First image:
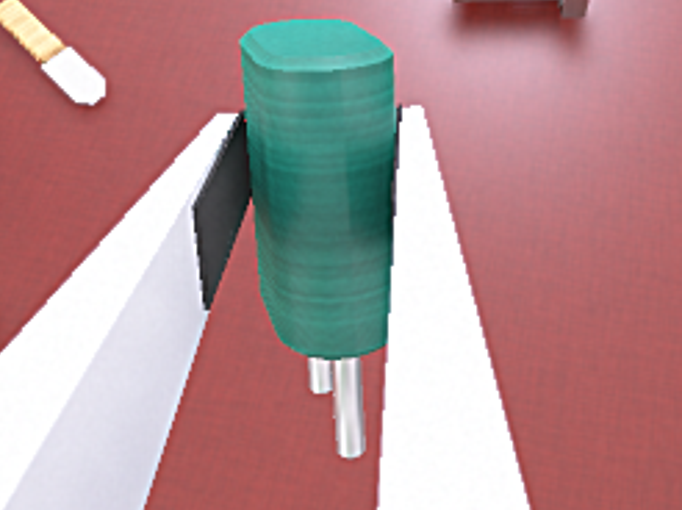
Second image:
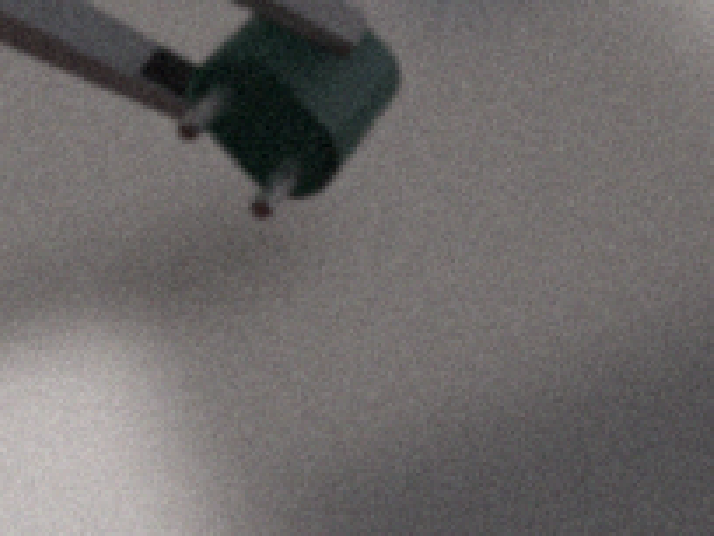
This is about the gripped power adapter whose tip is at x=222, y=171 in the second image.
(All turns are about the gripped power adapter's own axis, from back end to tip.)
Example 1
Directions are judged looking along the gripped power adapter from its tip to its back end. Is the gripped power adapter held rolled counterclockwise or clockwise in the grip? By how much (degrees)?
18.4° clockwise

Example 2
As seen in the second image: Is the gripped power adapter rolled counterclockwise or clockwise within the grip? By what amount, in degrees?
18.4° clockwise
